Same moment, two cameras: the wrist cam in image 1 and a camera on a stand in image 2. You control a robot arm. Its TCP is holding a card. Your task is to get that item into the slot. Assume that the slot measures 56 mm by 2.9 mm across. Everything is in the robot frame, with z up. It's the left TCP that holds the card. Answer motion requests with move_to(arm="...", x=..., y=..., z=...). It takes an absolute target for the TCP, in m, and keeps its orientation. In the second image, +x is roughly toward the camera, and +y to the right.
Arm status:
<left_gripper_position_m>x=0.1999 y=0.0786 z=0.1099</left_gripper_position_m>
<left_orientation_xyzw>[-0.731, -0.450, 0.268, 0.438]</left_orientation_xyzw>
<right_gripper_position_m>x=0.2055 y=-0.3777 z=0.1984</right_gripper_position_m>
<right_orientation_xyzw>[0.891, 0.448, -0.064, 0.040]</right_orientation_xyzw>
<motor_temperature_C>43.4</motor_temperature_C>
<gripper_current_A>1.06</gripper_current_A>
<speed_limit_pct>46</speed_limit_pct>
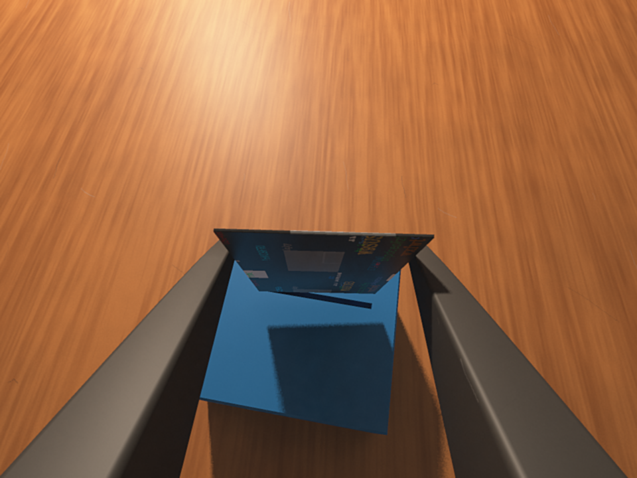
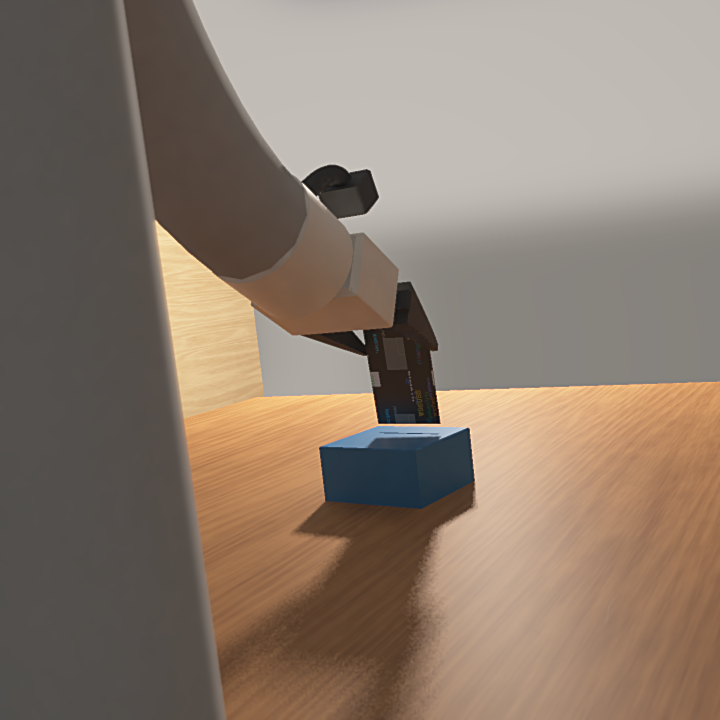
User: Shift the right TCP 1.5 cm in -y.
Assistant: move_to(arm="right", x=0.2055, y=-0.3927, z=0.1984)
